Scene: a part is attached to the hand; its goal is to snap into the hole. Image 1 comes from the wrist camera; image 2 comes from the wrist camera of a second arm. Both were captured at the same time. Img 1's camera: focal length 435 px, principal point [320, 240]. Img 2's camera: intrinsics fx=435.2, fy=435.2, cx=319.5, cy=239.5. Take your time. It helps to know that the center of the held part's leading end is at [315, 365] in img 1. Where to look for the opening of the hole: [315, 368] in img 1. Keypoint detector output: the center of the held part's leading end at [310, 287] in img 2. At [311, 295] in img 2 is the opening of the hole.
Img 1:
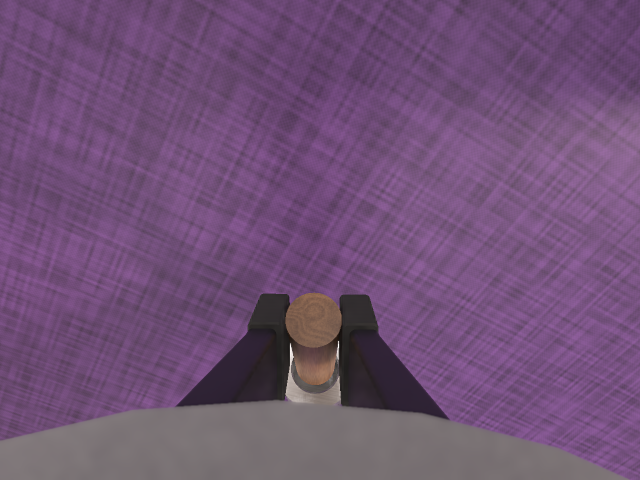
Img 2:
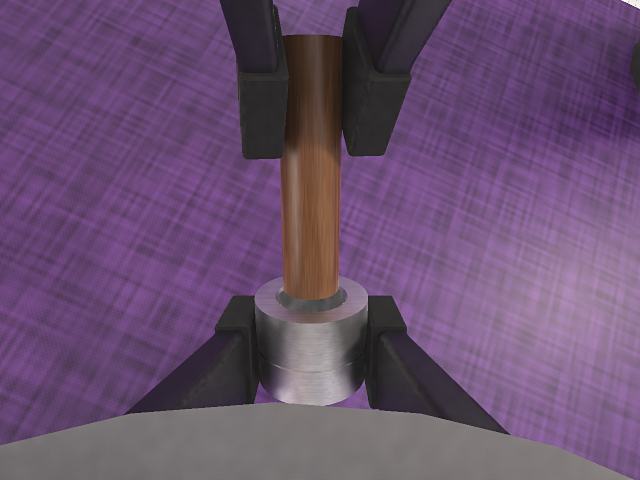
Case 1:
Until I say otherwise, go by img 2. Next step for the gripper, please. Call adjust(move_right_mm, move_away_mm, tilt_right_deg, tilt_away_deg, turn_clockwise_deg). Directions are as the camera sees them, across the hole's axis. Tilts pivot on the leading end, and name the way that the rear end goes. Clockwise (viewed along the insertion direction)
adjust(0.1, -0.7, 0, 0, 0)
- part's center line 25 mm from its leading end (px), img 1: [314, 350]
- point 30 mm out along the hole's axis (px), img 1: [314, 350]
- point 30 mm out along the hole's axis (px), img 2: [310, 183]
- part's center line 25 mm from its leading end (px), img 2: [310, 194]
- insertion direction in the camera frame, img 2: [0.00, 0.95, 0.33]
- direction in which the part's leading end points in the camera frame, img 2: [0.00, 0.94, 0.33]
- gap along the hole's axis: 2 mm
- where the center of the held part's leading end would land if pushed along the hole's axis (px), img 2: [310, 293]
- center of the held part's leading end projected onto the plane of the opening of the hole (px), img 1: [315, 366]

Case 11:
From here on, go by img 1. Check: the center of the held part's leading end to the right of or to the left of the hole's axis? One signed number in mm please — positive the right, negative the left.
0

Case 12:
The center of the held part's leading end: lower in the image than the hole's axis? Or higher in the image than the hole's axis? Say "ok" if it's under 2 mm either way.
ok

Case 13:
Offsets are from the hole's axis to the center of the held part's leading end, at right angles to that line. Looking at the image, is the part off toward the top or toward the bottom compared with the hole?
It's off toward the top of the image.
